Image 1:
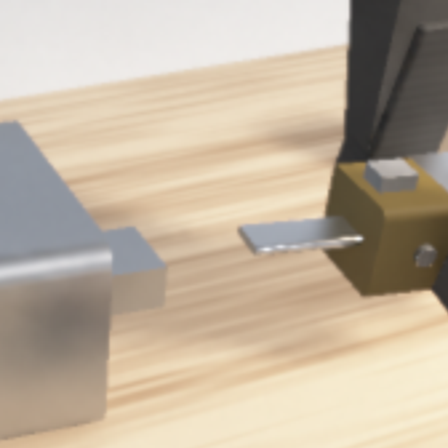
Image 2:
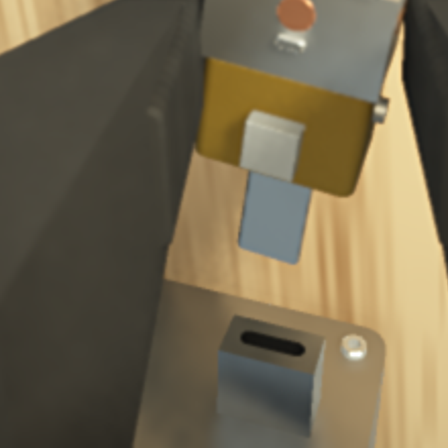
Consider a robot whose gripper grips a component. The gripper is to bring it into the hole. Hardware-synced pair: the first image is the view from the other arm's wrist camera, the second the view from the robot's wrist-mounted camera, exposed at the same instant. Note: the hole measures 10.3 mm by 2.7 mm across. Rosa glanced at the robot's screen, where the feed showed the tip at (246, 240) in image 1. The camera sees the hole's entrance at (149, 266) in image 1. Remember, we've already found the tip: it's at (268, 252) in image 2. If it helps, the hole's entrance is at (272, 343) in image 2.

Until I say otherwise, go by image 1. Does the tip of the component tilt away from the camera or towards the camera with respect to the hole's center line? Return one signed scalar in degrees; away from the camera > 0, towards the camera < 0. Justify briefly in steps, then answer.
Tip at (246, 240)
30 mm back along its center line: (406, 225)
If it were straight, that would be at (399, 216)
The difference has a component of 8.1 px towards the camera
At about 3.31 px/mm, that's 8.1 / 3.31 = 2.4 mm
Its rear end leans asin(2.4 / 30) = 5° that way, so its tip points away from the camera
Answer: 5
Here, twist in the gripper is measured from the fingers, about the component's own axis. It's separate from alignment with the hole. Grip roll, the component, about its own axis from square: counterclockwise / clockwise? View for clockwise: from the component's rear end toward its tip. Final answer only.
clockwise
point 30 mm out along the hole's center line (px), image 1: (308, 241)
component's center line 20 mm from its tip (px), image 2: (288, 136)
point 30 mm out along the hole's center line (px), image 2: (280, 180)
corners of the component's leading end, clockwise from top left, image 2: (241, 239), (299, 257), (295, 266), (237, 247)
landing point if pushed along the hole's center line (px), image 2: (263, 349)
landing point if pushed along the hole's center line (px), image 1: (147, 255)
